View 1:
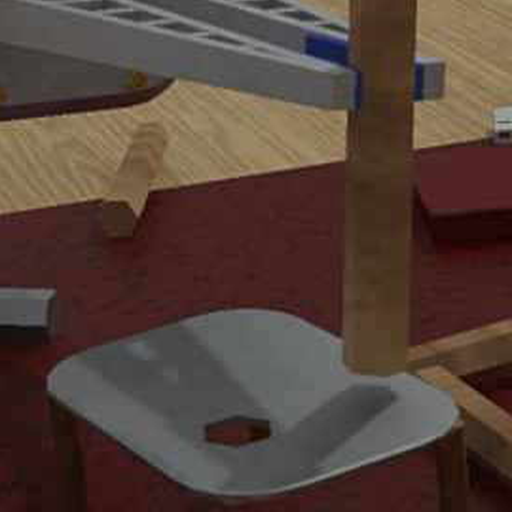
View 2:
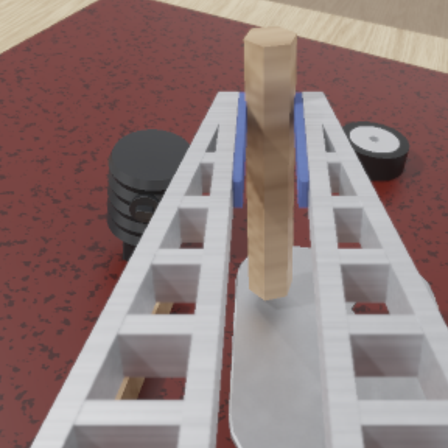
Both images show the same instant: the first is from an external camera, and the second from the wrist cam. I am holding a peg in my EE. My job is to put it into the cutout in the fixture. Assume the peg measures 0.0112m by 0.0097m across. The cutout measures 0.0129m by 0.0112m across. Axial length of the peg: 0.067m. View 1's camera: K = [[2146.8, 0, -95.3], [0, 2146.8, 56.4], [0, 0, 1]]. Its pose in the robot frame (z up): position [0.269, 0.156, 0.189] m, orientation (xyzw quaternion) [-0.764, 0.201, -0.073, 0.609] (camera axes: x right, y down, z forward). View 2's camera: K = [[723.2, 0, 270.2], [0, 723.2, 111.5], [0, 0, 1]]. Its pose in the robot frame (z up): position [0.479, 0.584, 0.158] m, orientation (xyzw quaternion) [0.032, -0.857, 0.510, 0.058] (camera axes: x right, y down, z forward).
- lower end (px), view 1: [374, 367]
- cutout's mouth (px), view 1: [237, 431]
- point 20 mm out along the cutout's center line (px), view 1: [225, 320]
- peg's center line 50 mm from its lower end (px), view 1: [381, 81]
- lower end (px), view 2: [270, 284]
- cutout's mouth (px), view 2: [376, 311]
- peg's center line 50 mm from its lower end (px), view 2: [270, 109]
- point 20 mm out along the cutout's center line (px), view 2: [392, 249]
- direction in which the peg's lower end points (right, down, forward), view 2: [0.00, 0.87, 0.49]
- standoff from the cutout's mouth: 4 mm
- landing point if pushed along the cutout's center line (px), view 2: [268, 297]
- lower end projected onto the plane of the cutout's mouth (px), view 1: [376, 389]

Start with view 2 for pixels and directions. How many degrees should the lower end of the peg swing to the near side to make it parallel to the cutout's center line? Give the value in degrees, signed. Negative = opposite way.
2.6

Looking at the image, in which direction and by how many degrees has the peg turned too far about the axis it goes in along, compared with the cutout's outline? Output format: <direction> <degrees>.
counterclockwise 15.3

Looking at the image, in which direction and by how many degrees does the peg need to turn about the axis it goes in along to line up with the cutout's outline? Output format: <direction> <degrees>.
clockwise 15.3

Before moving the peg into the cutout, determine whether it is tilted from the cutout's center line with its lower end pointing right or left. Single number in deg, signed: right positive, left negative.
7.2

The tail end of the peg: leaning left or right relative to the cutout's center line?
left

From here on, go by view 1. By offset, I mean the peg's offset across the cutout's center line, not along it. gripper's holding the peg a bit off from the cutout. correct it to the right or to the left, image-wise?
to the left
